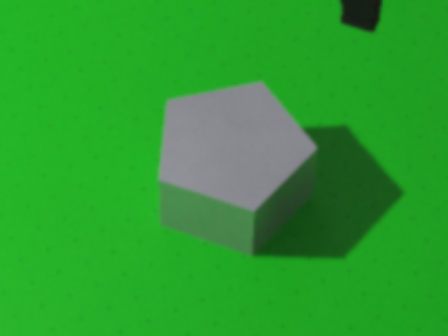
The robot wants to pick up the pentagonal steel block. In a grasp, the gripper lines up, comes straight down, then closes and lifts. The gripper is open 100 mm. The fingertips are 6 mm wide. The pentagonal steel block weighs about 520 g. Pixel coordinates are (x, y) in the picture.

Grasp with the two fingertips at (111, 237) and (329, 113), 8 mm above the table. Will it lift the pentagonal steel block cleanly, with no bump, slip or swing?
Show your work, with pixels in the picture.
Way in: clear.
The fingers overlap it by 21 mm from their tips.
Width at the pads: 56 mm
Once gripped, the pads press on it head-on.
Weight: about 520 g
Center of mass: (231, 166), 5 mm horizontally from the middle of where it's gripped
The pads can hold that.
Answer: Yes
